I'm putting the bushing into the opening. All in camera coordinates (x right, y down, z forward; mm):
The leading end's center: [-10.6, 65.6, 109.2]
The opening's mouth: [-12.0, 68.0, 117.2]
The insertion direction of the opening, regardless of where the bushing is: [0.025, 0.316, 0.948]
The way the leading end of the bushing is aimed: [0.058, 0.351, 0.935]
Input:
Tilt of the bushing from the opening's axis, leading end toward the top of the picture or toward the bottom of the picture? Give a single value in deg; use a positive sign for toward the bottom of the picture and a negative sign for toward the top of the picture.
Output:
2
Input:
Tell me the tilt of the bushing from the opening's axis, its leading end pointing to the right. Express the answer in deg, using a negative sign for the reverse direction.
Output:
2
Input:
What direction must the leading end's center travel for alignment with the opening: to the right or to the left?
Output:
Left
